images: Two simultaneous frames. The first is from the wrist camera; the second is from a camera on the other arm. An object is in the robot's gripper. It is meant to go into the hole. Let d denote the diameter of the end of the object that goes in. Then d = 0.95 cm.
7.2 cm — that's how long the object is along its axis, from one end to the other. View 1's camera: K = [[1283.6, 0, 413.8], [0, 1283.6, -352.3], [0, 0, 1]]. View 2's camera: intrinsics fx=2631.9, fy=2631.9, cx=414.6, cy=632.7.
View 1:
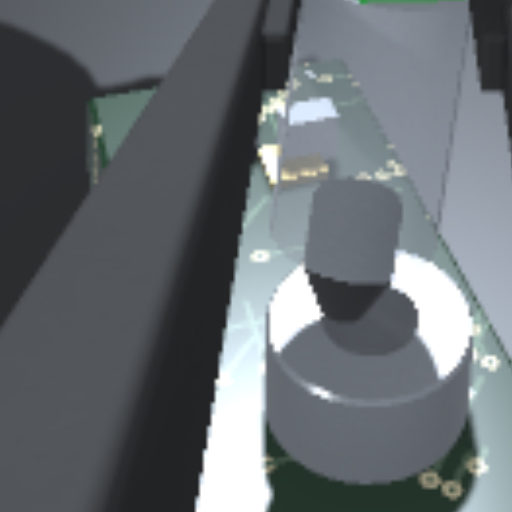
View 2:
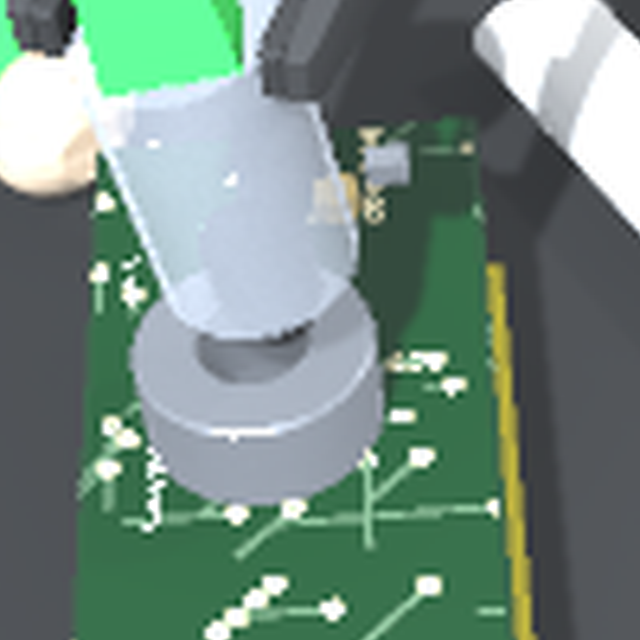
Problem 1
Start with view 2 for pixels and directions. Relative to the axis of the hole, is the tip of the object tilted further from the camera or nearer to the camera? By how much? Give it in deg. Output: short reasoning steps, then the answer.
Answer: Tip at (284, 323)
30 mm back along its center line: (195, 86)
If it were straight, that would be at (239, 61)
The difference has a component of 14.6 px nearer to the camera
At about 8.24 px/mm, that's 14.6 / 8.24 = 1.8 mm
Its tail end leans asin(1.8 / 30) = 3° that way, so its tip points further from the camera
=> further, 3 deg
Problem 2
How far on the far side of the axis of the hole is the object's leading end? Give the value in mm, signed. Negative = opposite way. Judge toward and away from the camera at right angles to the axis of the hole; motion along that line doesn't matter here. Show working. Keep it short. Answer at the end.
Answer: View 2: tip at (284, 323), hole at (252, 341)
View 1: tip at (342, 306), hole at (370, 317)
Let g be the gap along the axis, d the offset away from view 2's camera, and s the offset to the right in view 2
s ≈ 3.1 mm
In view 2 it looks 1.1 mm out along the axis: 0.7 g + 0.71 d - 0.01 s = 1.1
In view 1 it looks 0.9 mm out along the axis: 0.74 g - 0.59 d - 0.32 s = 0.9
Solving: g = 2.1 mm, d = -0.5 mm
=> -0.5
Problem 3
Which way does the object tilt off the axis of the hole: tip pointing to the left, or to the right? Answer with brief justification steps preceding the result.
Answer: Tip at (284, 323)
30 mm back along its center line: (195, 86)
If it were straight, that would be at (239, 61)
The difference has a component of 48.4 px to the left
At about 12.56 px/mm, that's 48.4 / 12.56 = 3.9 mm
Its tail end leans asin(3.9 / 30) = 7° that way, so its tip points to the right
=> right
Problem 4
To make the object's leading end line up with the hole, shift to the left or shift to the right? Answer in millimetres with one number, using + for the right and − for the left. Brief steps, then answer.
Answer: Tip at (284, 323), hole at (252, 341)
Gap along the axis ≈ 2.1 mm
Pushed straight in, it lands at (286, 340)
Its miss has a component of 34.2 px to the right
Scale that way ≈ 11.17 px/mm
Offset = 34.2 / 11.17 = 3.1 mm
=> -3.1
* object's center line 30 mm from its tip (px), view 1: (381, 36)
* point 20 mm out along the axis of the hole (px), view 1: (379, 153)
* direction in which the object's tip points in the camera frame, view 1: [-0.14, 0.98, 0.14]
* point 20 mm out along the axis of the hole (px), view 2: (221, 176)
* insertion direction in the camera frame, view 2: [0.08, 0.61, 0.79]
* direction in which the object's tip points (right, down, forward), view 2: [0.19, 0.53, 0.82]
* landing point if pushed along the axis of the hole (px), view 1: (341, 323)
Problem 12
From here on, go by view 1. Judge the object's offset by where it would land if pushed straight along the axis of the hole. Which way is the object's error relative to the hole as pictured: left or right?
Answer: Left
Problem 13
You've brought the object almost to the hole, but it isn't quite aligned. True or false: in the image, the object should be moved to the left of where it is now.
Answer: False
